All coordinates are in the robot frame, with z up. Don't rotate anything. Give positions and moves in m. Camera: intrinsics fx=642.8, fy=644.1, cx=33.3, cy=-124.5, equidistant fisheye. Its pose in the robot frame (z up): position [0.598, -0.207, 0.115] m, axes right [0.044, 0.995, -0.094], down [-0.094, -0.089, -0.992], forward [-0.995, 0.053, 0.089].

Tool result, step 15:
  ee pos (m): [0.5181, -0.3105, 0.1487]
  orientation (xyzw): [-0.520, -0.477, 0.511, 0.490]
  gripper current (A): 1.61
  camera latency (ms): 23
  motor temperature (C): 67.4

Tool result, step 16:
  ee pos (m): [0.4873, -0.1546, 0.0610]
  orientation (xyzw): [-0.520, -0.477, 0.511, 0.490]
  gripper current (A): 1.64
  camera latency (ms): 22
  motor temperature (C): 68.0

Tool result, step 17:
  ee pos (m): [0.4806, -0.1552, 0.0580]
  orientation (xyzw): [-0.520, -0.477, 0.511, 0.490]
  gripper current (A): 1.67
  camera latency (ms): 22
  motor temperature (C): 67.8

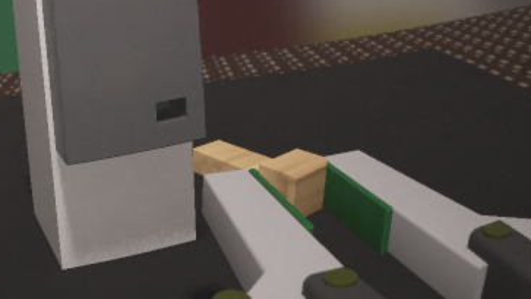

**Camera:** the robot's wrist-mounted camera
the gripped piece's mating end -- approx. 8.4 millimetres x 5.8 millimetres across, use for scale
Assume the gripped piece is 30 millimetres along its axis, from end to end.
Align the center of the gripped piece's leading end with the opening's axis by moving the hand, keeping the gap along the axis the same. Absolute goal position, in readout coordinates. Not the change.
[0.4800, -0.1509, 0.0605]
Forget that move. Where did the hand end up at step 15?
[0.5181, -0.3105, 0.1487]
